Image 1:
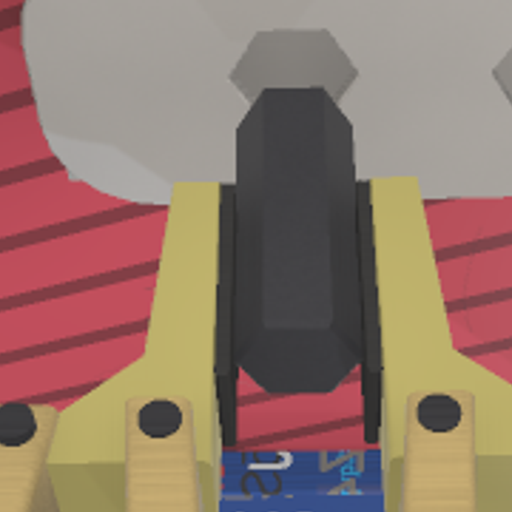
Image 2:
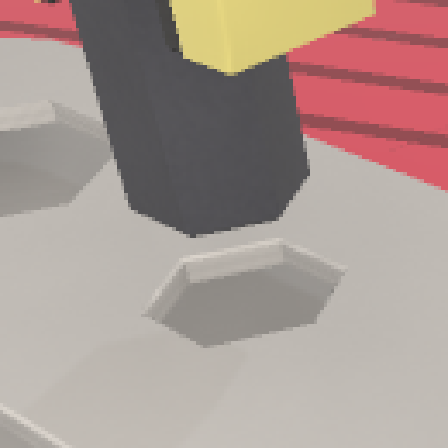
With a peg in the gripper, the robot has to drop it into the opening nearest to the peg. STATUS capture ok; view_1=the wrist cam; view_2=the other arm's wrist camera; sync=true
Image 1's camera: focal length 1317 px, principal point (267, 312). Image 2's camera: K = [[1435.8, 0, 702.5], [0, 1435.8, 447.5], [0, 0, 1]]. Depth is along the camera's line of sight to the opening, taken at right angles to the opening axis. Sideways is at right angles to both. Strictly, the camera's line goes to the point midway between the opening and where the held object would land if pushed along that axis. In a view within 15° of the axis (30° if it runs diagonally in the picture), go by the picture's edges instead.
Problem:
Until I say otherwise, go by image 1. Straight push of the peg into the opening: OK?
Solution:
Yes. It's lined up and straight, so slide it straight in.
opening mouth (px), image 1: (293, 77)
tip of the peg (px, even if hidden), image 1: (294, 123)
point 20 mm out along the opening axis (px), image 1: (295, 178)
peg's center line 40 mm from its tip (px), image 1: (298, 358)
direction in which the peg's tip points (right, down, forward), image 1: [0.00, -0.76, 0.65]
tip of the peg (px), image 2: (223, 197)
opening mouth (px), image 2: (245, 289)
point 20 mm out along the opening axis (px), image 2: (195, 83)
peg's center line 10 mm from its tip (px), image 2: (197, 89)
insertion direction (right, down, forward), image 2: [0.01, 0.78, 0.62]
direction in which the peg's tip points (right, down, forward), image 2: [0.01, 0.78, 0.62]
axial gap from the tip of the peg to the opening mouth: 9.4 mm
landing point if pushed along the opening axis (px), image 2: (245, 289)
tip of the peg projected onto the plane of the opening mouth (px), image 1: (293, 77)
